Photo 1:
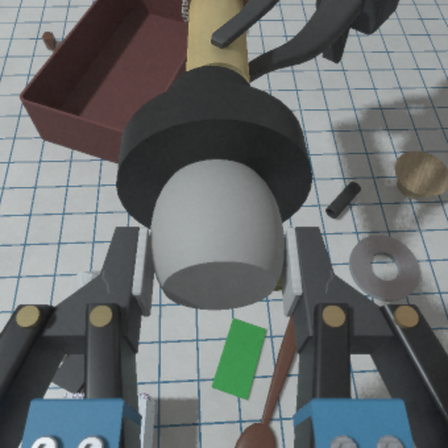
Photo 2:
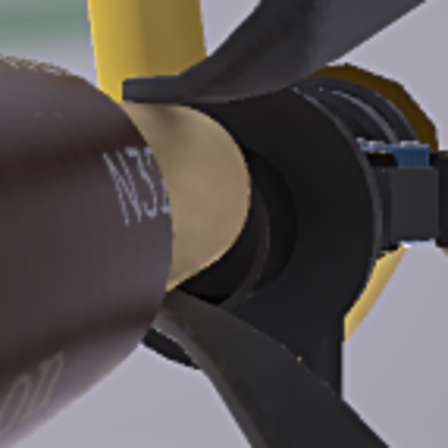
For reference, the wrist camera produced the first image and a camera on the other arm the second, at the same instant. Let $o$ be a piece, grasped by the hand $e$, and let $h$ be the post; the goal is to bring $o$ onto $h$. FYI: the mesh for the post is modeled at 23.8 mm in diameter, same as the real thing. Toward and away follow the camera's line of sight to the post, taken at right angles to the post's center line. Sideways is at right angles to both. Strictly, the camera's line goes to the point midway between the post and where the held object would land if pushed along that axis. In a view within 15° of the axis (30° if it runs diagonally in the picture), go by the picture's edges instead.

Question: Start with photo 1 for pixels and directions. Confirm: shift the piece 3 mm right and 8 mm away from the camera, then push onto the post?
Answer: Yes. It's already straight, so go ahead.
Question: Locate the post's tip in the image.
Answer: (217, 90)
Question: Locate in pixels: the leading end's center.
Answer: (210, 102)
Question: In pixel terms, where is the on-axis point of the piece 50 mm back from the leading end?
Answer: (216, 228)
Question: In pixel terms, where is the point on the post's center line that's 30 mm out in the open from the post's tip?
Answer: (218, 151)
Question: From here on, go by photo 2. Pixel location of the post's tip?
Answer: (164, 189)
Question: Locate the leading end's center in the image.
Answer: (175, 231)
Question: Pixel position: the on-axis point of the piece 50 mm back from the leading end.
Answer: (247, 212)
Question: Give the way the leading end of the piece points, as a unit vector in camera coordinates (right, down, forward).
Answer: [-0.42, -0.03, -0.91]
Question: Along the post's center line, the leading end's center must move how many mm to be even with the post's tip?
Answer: 15 mm
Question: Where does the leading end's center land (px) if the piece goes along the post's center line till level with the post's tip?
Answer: (147, 243)
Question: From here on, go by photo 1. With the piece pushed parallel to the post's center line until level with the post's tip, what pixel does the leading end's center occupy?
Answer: (210, 73)
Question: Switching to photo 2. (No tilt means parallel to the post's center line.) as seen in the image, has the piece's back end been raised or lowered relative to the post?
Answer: it's been lowered.
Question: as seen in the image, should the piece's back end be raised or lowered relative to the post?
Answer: it should be raised.
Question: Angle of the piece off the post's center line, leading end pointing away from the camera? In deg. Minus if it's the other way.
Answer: 1
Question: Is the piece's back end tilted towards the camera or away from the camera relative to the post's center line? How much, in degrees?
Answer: Towards, 1°
